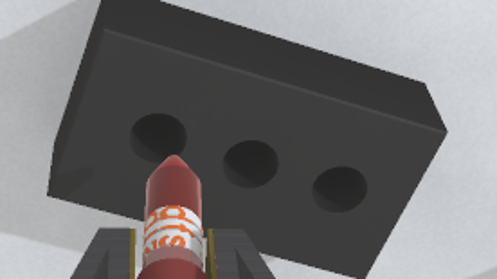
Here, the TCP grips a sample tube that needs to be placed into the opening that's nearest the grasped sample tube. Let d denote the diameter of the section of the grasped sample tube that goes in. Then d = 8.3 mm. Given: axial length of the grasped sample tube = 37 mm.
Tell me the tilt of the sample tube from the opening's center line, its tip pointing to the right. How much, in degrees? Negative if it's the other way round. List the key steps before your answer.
Tip at (173, 160)
20 mm back along its center line: (172, 238)
If it were straight, that would be at (177, 234)
The difference has a component of 4.5 px to the left
At about 7.0 px/mm, that's 4.5 / 7.0 = 0.6 mm
Its rear end leans asin(0.6 / 20) = 2° that way, so its tip points to the right
Answer: 2
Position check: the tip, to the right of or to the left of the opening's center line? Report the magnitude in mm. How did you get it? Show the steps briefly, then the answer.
Tip at (173, 160), opening at (158, 138)
Gap along the axis ≈ 9.5 mm
Pushed straight in, it lands at (172, 130)
Its miss has a component of 14.7 px to the right
Scale that way ≈ 6.02 px/mm
Offset = 14.7 / 6.02 = 2.4 mm
Answer: Right, 2.4 mm
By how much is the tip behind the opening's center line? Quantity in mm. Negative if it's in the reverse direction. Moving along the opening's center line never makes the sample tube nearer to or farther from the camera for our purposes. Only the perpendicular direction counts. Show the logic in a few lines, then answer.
Tip at (173, 160), opening at (158, 138)
Gap along the axis ≈ 9.5 mm
Pushed straight in, it lands at (172, 130)
Its miss has a component of 7.7 px toward the viewer
Scale that way ≈ 5.19 px/mm
Offset = 7.7 / 5.19 = 1.5 mm
Answer: -1.5
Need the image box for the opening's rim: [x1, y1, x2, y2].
[129, 113, 186, 162]
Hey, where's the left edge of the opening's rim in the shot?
(129, 139)
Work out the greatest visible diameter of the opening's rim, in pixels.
58 px
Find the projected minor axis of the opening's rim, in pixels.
49 px
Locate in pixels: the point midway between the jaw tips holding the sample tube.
(170, 255)
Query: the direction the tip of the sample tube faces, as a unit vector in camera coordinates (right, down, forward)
[0.02, -0.59, 0.81]
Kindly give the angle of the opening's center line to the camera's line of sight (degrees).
31°
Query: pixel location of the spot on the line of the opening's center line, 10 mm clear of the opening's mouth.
(158, 170)
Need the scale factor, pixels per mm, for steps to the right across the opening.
6.0
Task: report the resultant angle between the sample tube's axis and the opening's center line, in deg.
3°
